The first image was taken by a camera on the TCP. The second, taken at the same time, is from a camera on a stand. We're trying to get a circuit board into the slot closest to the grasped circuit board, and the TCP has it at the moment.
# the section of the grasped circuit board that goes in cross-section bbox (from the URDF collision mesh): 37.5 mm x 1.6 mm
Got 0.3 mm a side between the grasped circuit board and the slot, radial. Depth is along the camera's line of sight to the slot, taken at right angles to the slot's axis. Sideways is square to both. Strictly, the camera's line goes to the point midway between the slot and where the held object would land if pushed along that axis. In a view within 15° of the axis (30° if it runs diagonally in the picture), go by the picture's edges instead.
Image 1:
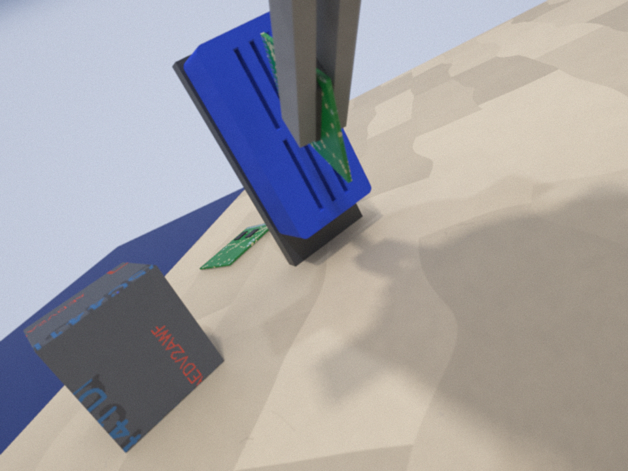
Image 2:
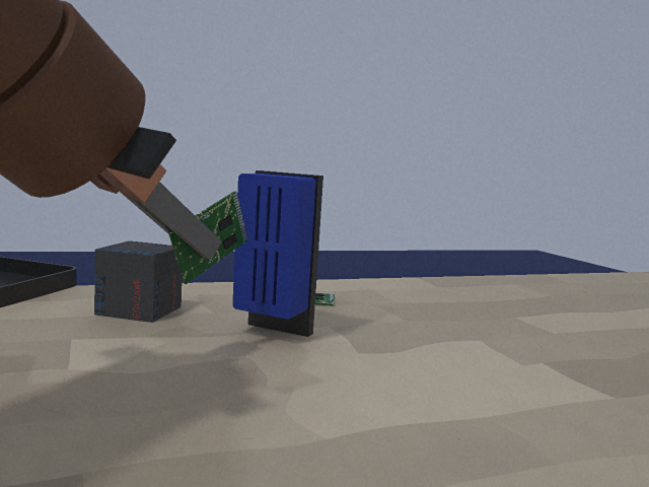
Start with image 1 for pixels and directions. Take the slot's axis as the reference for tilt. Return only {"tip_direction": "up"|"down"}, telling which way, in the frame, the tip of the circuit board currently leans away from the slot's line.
{"tip_direction": "up"}
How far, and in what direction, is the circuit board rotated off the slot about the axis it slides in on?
2.3 degrees clockwise
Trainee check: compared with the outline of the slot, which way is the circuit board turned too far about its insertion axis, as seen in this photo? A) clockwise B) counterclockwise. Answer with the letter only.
A
